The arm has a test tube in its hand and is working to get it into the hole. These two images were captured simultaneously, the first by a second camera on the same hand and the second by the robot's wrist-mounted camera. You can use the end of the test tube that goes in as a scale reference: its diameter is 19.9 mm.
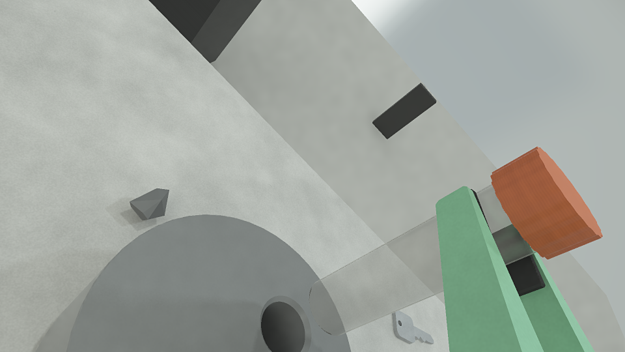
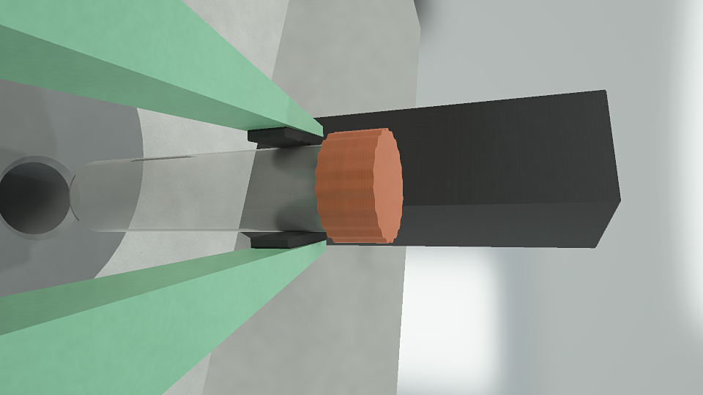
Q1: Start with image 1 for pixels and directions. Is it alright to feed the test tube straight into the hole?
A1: Yes. It's lined up and straight, so guide it straight in.
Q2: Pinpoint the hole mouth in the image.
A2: (286, 327)
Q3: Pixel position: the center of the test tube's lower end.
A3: (328, 307)
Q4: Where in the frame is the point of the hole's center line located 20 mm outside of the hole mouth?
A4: (321, 310)
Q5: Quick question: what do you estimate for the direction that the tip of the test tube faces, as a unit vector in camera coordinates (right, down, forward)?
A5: [-0.66, 0.52, 0.55]
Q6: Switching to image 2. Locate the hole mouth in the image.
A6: (40, 198)
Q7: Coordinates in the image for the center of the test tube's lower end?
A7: (99, 196)
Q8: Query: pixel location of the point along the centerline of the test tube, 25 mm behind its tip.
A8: (170, 193)
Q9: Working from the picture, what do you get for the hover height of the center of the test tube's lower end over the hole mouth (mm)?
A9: 23.6
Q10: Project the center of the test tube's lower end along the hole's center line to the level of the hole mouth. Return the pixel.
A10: (40, 198)
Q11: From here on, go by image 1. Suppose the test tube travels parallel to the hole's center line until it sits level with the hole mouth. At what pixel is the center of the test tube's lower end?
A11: (287, 327)
